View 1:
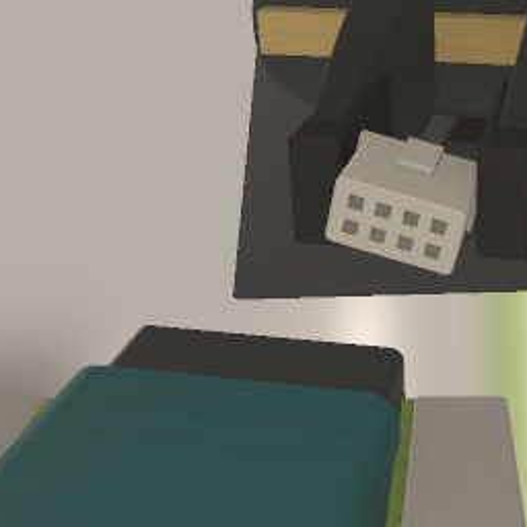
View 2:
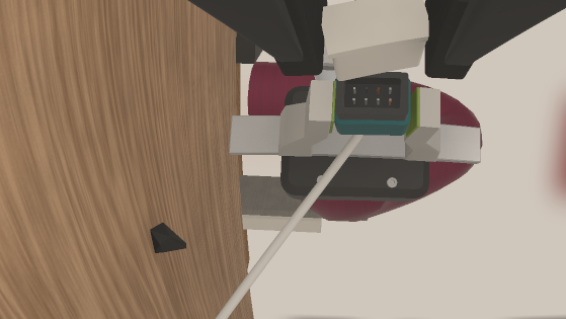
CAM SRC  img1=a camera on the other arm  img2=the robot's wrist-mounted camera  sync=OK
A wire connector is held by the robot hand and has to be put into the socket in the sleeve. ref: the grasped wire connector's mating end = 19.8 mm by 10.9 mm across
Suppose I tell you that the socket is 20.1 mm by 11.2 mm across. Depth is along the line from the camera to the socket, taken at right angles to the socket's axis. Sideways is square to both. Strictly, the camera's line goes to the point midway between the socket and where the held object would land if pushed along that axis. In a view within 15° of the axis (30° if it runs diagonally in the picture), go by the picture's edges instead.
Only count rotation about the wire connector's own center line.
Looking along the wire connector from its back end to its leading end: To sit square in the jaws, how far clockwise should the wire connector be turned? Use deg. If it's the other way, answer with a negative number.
14
